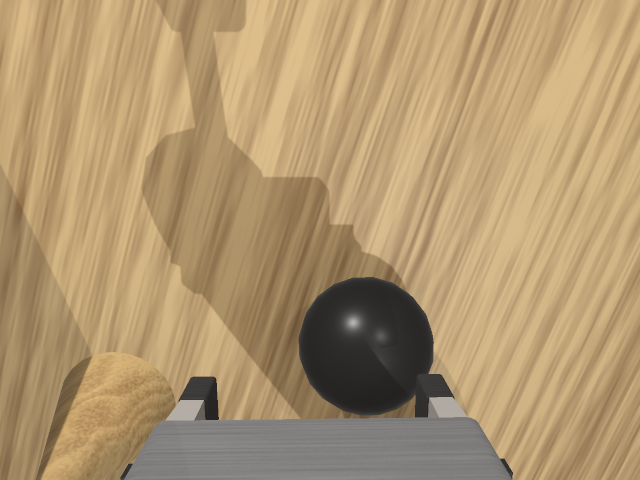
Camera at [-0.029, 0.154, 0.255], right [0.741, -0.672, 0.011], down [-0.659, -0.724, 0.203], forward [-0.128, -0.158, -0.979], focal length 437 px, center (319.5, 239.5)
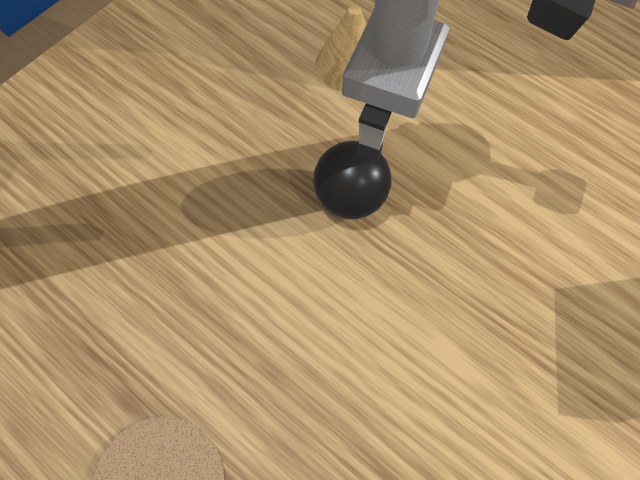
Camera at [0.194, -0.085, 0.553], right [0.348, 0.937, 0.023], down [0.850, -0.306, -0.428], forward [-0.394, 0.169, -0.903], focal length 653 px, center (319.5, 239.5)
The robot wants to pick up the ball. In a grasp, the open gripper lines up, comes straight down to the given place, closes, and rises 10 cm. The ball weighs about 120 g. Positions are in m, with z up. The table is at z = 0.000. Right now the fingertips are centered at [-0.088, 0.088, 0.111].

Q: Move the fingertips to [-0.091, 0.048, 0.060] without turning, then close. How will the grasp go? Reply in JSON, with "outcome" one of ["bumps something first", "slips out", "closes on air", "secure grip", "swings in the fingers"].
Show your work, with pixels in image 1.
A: Open fingertips: [294, 399] and [440, 397]
Their height above the table: 0.060 m
Way in: clear.
The fingers overlap it by 0.010 m from their tips.
They meet a corner or a slope.
That's too steep for friction to hold.
Answer: {"outcome": "slips out"}
